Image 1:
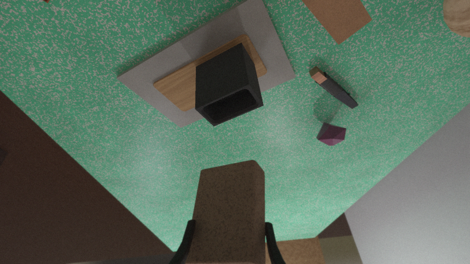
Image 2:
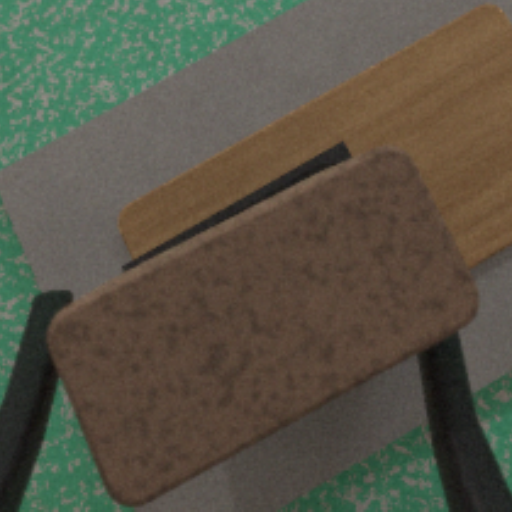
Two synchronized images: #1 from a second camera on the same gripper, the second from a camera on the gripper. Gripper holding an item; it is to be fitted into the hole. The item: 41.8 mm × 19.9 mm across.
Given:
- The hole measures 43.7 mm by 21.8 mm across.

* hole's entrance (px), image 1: [229, 107]
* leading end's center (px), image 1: [232, 171]
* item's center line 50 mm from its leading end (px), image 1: [225, 251]
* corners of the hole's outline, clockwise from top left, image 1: [201, 109], [246, 89], [258, 104], [215, 123]
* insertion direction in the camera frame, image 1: [-0.09, -0.79, 0.60]
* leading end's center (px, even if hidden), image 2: [244, 288]
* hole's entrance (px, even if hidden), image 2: [267, 270]
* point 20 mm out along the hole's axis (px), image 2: [256, 271]
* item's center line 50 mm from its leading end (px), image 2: [263, 312]
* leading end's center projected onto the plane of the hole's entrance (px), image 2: [281, 282]
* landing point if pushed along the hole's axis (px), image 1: [226, 105]
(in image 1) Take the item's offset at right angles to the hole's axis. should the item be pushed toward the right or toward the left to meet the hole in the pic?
toward the right
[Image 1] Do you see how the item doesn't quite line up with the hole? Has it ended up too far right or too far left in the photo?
It's ended up too far left.
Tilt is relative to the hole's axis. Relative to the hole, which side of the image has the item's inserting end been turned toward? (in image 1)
Right
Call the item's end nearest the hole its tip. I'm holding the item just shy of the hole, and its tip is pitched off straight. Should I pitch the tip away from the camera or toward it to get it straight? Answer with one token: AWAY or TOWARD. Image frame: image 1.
TOWARD
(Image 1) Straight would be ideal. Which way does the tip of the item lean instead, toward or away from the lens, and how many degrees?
Away from the lens, 2°
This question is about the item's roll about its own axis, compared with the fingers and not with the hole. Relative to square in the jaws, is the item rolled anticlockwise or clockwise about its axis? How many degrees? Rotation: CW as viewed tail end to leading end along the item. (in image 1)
anticlockwise, 28 deg
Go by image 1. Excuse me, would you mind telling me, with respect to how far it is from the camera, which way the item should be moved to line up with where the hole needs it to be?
Farther from the camera
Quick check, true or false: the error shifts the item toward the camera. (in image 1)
True
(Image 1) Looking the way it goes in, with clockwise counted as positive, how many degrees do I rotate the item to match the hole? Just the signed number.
-2
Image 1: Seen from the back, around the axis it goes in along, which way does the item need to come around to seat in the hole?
Counterclockwise
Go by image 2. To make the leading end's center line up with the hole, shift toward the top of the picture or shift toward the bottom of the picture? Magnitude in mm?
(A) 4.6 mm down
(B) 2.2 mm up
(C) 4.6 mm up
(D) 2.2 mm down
B
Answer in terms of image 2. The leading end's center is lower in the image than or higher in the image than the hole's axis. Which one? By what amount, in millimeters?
lower, 2.2 mm
